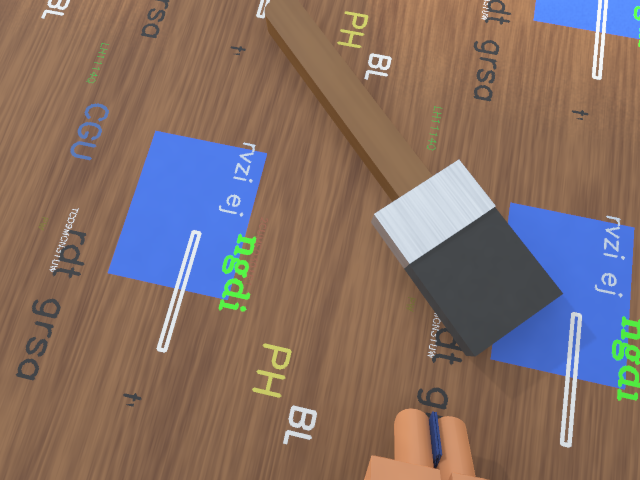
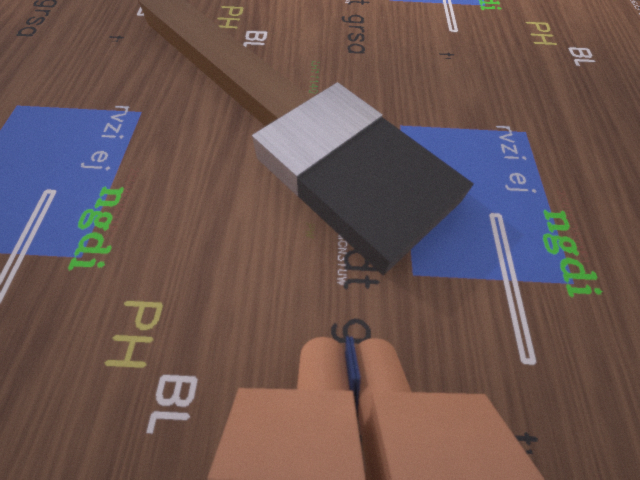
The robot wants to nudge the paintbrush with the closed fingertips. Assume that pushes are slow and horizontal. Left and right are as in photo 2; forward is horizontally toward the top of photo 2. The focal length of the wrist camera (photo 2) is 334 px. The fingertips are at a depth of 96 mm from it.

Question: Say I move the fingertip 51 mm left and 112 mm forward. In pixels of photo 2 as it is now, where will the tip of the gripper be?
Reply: (221, 91)

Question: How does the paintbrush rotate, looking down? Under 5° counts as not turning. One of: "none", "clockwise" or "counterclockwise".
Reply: none

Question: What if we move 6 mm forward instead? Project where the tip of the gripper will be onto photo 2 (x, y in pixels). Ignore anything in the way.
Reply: (347, 339)

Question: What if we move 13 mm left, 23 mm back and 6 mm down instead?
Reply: (302, 452)
